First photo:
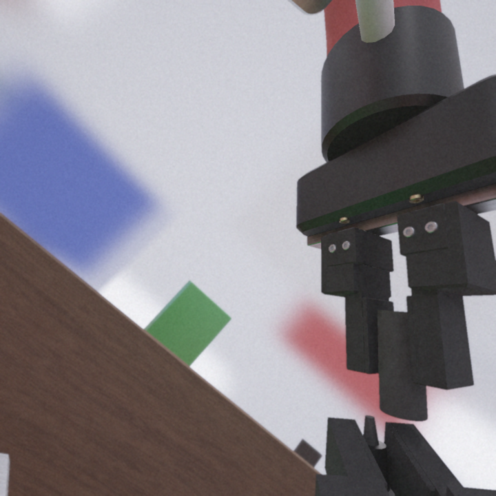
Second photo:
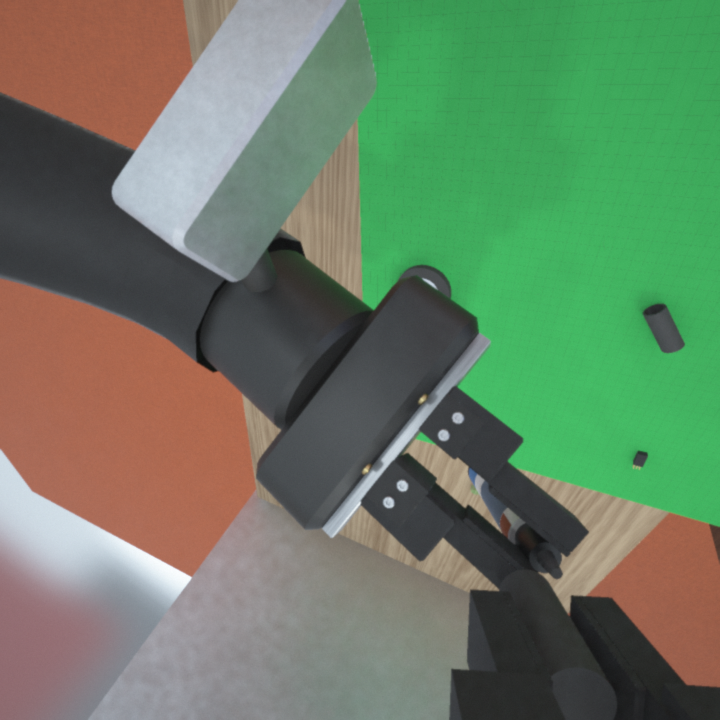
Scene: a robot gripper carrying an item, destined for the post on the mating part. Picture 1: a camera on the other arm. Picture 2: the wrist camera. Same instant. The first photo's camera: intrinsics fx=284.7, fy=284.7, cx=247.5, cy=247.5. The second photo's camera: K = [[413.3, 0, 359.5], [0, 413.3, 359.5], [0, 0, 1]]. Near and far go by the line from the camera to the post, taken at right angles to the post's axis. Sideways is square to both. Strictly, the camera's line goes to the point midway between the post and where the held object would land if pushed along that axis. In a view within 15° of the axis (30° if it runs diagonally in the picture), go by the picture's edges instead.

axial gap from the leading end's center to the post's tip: 3.5 mm

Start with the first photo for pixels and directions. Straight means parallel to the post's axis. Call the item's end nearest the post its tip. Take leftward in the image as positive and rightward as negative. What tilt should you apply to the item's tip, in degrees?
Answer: -2°

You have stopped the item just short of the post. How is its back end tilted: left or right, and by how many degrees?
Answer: Right, 2°
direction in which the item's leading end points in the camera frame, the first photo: [-0.08, 0.97, -0.22]

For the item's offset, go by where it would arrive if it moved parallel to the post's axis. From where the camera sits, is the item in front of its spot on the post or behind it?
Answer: in front

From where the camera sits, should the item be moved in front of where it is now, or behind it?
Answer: behind
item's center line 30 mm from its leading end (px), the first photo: (400, 335)
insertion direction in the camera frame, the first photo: [-0.06, 0.97, -0.25]
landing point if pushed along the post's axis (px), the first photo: (403, 423)

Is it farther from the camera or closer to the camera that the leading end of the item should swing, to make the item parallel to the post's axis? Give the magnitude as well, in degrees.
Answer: closer, 1 deg
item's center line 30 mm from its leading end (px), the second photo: (561, 669)
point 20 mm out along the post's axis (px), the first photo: (367, 365)
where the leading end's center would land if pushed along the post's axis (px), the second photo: (521, 587)
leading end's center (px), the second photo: (525, 594)
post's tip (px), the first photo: (369, 416)
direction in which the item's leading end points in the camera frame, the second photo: [0.09, -0.06, 0.99]
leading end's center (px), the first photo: (402, 413)
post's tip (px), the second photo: (556, 573)
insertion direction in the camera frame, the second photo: [0.06, -0.07, 1.00]
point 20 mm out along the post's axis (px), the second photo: (586, 615)
